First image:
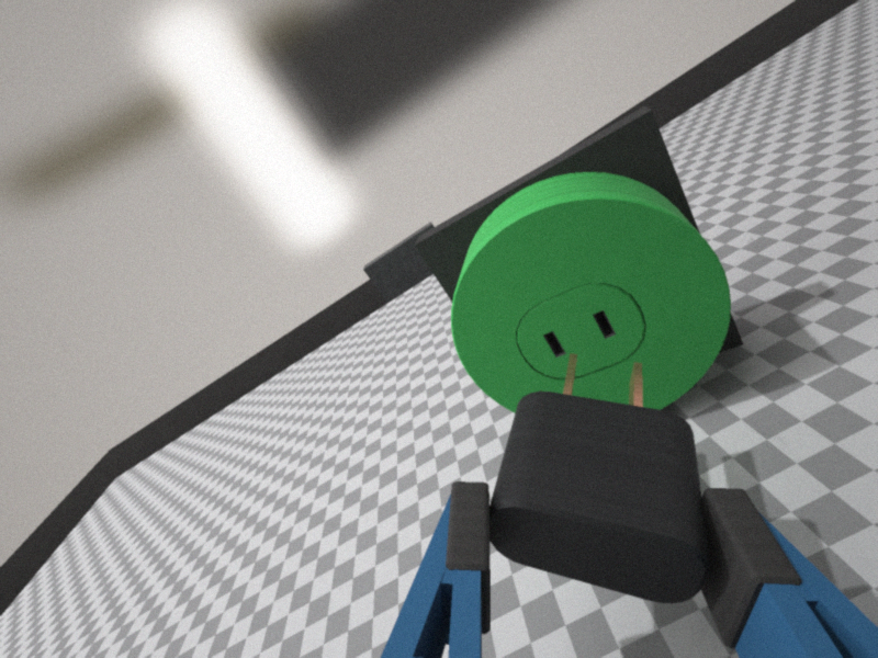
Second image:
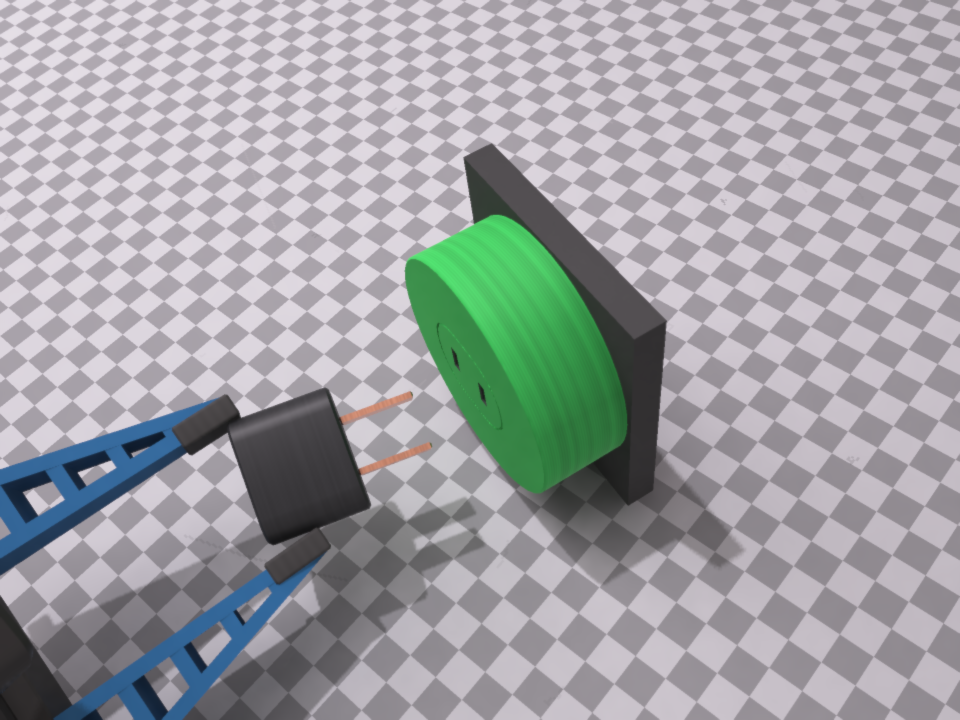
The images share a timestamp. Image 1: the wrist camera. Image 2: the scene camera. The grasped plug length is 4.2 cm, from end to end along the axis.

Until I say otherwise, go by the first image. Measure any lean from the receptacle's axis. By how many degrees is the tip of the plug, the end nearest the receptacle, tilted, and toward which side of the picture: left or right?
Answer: 10.1° to the right
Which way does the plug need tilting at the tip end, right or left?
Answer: Left
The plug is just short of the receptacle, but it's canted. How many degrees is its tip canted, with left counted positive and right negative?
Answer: -10.1°
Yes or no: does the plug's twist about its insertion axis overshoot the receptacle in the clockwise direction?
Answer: Yes
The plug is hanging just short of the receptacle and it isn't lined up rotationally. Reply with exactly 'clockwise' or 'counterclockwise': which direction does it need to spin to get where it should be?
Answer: counterclockwise
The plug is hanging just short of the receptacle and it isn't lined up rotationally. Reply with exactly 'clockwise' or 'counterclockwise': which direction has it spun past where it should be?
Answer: clockwise
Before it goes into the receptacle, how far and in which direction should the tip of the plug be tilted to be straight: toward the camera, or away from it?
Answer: 2.4° away from the camera
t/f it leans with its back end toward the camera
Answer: false
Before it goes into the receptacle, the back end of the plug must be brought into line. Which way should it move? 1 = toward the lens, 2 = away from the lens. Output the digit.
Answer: 1
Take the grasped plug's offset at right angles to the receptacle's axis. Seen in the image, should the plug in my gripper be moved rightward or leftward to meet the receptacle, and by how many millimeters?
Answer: Leftward, 3.9 mm
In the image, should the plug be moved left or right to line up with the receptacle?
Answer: Left
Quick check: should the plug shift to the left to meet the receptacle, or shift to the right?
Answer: It should shift to the left.
